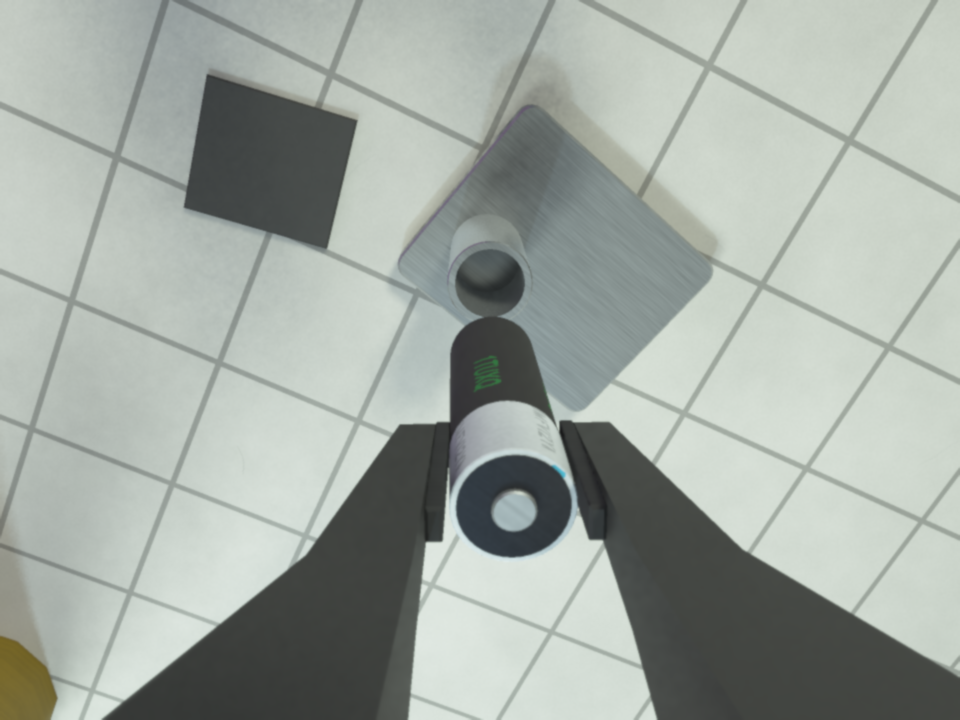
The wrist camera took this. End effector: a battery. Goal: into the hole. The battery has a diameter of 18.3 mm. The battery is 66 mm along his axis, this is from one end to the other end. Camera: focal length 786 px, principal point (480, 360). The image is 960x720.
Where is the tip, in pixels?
(491, 356)

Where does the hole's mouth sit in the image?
(490, 283)

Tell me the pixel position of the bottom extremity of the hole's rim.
(489, 317)

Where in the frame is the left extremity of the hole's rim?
(454, 283)

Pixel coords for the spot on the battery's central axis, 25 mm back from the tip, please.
(498, 399)

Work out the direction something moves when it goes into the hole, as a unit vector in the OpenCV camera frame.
[-0.01, -0.33, 0.94]

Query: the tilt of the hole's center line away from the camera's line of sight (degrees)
14

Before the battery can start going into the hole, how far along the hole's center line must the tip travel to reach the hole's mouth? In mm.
Unclear when looking along the axis: about 39 to 63 mm. A look from the side would settle it.

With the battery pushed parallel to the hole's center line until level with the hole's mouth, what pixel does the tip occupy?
(486, 290)

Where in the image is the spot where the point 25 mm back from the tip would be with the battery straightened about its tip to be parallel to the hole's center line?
(495, 399)

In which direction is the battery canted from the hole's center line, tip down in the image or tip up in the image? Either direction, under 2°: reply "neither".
neither

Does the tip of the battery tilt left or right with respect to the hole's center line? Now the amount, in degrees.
1° left

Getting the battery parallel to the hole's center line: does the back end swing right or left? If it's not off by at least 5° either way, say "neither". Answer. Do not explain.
neither

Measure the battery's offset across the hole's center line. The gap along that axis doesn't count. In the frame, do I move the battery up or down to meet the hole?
up
